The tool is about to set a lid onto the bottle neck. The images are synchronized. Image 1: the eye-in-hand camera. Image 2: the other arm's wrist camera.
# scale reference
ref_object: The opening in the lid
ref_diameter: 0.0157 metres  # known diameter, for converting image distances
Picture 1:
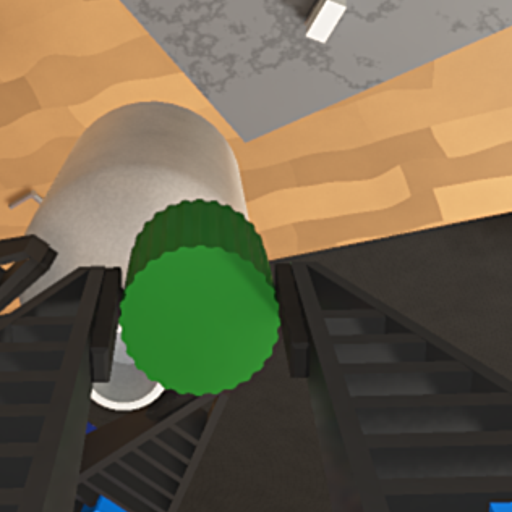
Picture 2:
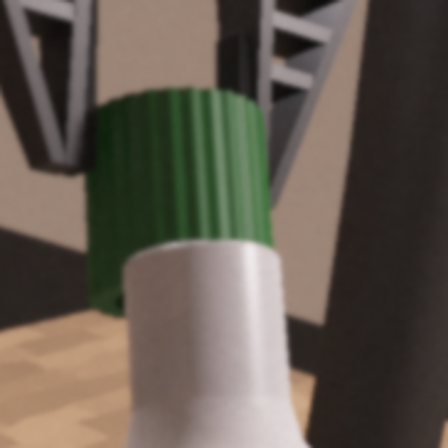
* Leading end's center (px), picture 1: (198, 264)
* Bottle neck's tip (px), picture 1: (123, 368)
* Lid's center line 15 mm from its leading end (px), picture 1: (199, 302)
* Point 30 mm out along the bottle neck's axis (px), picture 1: (105, 476)
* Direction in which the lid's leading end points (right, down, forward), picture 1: [-0.02, -0.22, 0.98]
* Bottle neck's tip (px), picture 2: (201, 262)
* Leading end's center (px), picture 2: (183, 299)
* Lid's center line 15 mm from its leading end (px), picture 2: (175, 175)
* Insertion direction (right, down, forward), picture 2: [0.07, 0.96, -0.26]
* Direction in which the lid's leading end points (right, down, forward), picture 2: [0.07, 0.96, -0.26]
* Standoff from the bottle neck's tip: 2 mm
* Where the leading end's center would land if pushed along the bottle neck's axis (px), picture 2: (184, 316)
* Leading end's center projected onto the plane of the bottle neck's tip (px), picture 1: (198, 259)

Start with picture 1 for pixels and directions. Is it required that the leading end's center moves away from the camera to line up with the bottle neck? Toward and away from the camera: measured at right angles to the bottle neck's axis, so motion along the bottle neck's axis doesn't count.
Yes

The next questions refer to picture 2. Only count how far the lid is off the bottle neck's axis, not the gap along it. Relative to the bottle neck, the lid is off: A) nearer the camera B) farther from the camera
B
